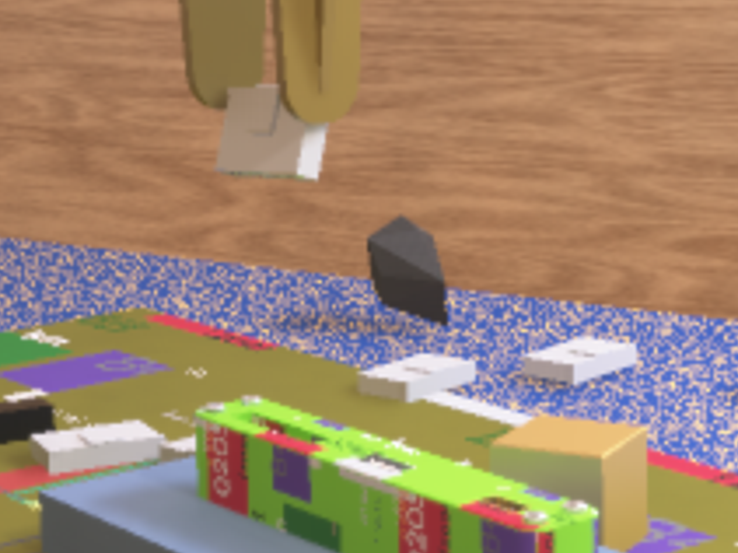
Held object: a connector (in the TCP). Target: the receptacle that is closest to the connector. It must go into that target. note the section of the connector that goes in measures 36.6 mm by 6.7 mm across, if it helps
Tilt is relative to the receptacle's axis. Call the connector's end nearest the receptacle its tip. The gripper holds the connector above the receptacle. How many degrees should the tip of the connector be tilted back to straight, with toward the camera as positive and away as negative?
-15°

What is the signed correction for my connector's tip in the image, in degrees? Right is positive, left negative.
12°

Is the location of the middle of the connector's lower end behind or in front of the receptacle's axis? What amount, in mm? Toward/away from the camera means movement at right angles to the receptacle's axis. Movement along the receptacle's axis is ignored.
Can't tell exactly from this view: somewhere between 7.0 mm in front and 8.0 mm behind. I'd look again from closer, or from another side.

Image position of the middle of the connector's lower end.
(264, 175)

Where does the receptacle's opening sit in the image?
(280, 427)

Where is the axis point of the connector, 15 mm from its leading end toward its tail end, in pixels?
(275, 119)

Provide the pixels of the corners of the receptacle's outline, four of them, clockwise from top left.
(229, 415), (250, 411), (332, 438), (310, 444)

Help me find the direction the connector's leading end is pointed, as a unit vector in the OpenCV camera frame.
[-0.18, 0.98, -0.10]

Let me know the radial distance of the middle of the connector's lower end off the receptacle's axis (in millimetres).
3.5 mm
